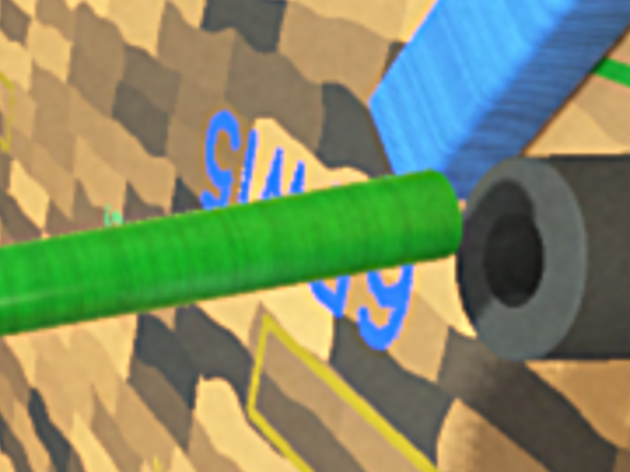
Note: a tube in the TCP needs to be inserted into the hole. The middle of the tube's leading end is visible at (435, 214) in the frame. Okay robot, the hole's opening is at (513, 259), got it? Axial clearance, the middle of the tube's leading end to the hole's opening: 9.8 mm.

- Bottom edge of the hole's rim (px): (512, 307)
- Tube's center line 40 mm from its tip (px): (83, 277)
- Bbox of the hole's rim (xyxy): [483, 210, 544, 307]
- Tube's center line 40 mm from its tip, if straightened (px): (83, 222)
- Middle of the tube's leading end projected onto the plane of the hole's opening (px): (523, 212)
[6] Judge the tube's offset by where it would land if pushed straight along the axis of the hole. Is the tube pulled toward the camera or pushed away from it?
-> pulled
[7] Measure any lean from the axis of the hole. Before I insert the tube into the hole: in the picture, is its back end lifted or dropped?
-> Dropped
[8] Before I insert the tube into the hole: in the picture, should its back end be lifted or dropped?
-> Lifted
